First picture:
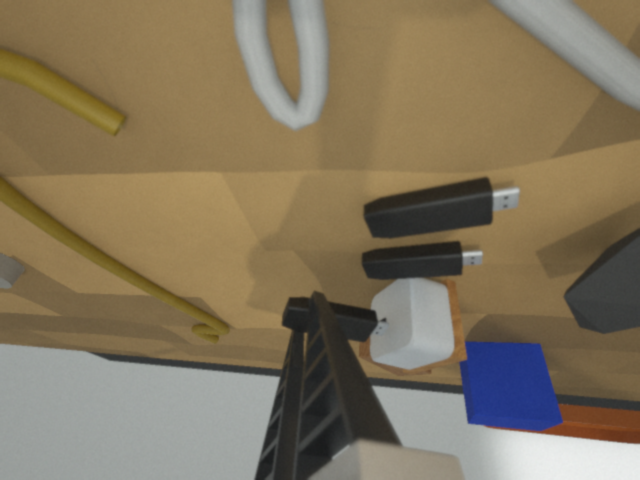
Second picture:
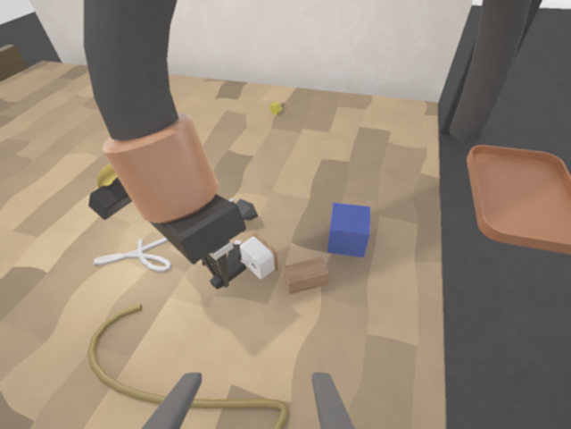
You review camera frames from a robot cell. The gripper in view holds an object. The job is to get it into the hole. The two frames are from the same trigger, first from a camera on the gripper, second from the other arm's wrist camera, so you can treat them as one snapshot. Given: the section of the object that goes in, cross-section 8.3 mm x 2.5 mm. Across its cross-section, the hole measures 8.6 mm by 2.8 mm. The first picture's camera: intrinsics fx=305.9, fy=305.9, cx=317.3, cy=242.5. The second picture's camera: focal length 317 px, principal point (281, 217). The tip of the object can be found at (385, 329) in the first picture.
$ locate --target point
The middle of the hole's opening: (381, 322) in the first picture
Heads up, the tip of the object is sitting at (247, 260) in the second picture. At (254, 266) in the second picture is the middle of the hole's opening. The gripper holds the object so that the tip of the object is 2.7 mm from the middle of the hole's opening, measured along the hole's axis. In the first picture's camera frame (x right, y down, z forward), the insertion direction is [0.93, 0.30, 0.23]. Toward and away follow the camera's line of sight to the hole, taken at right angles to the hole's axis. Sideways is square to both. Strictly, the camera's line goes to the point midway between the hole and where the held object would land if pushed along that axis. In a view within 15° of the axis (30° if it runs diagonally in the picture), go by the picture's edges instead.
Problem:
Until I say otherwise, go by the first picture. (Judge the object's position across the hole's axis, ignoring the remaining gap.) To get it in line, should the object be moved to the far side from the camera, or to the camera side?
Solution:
To the far side from the camera, 9.4 mm.

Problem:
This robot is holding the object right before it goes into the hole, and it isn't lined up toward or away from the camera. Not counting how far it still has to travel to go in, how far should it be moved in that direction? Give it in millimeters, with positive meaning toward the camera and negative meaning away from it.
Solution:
-9.4 mm

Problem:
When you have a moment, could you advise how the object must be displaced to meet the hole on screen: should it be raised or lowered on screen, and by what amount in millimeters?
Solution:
Raised, 2.3 mm

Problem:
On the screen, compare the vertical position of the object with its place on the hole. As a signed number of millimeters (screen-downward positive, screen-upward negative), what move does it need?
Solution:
-2.3 mm

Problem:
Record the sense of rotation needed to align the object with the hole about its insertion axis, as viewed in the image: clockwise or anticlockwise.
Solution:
clockwise

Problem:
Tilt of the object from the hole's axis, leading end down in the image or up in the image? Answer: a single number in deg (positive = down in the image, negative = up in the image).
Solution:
-4

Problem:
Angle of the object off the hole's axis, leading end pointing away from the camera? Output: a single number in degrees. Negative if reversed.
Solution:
-1
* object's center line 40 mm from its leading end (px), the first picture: (296, 313)
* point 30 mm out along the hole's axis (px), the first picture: (322, 307)
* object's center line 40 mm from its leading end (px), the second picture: (216, 282)
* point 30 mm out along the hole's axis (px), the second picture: (231, 282)
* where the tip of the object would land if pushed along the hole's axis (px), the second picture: (249, 258)
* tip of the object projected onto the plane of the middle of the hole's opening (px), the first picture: (390, 330)
